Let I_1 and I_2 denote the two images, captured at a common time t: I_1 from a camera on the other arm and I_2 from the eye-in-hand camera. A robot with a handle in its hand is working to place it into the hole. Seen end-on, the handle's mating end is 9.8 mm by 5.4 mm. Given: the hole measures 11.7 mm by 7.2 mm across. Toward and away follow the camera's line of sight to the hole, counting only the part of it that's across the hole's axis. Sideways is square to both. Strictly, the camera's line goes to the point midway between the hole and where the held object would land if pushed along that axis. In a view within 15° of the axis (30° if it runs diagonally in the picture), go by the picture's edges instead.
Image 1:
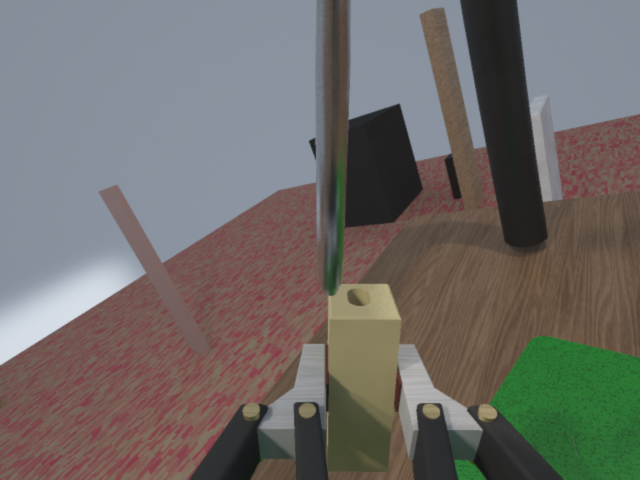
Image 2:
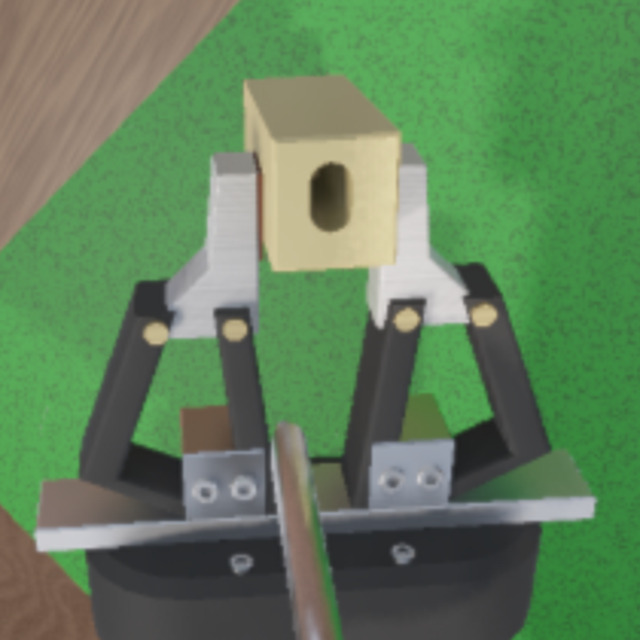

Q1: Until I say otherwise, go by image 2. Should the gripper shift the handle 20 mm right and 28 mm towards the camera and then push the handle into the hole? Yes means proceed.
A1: No. Swing the handle's rear end 4° right and 12° towards the camera, pivoting on its leading end. Then make that move, and guide it straight in.

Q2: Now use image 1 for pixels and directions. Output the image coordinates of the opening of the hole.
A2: (358, 296)

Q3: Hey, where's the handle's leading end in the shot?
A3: (329, 287)

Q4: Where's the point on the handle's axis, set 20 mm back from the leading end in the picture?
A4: (331, 206)

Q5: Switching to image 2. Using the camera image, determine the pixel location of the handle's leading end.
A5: (285, 434)

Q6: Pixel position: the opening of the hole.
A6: (331, 197)

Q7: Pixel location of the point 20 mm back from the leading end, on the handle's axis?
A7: (299, 517)

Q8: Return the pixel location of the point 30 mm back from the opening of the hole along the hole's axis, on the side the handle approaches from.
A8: (361, 250)

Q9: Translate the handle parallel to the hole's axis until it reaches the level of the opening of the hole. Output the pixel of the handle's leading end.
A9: (273, 384)

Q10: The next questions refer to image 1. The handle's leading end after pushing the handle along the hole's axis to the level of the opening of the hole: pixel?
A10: (329, 363)

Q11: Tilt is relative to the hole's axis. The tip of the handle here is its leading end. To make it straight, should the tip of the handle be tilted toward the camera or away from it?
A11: The tip should be tilted 12° toward the camera.

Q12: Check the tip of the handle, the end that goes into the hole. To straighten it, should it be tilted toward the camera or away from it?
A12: Toward the camera
